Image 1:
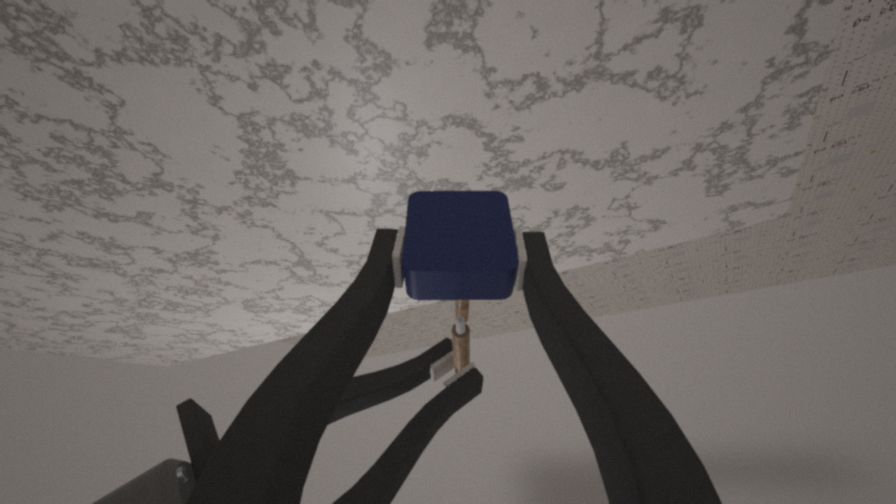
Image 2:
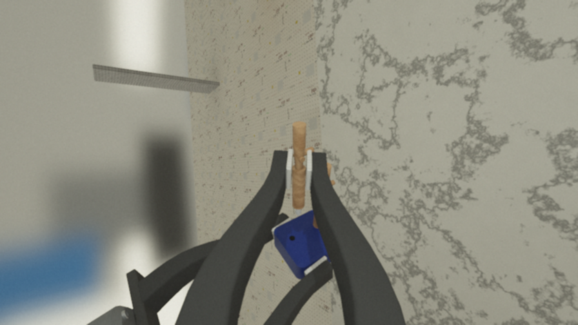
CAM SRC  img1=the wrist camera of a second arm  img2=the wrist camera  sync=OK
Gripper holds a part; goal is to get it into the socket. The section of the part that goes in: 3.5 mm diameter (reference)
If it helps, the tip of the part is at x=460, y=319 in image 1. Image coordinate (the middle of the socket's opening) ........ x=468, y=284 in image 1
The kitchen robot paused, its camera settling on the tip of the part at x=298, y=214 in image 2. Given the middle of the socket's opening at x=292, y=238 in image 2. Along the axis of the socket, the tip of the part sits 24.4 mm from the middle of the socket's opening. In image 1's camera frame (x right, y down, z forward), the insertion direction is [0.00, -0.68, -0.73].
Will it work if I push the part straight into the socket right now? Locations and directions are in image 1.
No. Swing the part's back end 3° to the left, pivoting on its tip. Shift the part 0.0022 m to the right and 0.0022 m toward the viewer. Then push it straight in.
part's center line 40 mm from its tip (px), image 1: x=462, y=368
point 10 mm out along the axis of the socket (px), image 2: x=292, y=228
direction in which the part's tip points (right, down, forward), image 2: [0.01, 0.81, 0.58]
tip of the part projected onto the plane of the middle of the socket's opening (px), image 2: x=296, y=238
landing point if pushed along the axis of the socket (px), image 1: x=461, y=279
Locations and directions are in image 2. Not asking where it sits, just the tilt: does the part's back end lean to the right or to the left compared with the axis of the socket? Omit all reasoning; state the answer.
left
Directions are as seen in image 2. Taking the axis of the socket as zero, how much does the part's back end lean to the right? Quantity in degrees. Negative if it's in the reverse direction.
-2
